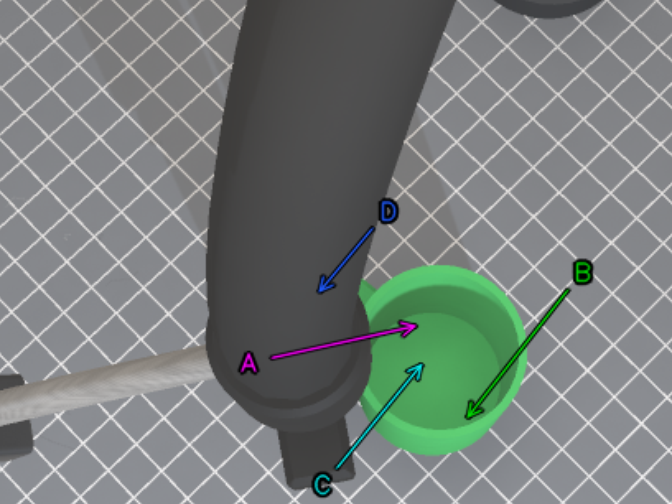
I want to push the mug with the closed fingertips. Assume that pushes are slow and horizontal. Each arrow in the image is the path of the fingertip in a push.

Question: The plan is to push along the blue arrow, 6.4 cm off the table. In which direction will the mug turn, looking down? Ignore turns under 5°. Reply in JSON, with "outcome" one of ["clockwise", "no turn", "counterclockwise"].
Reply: {"outcome": "counterclockwise"}
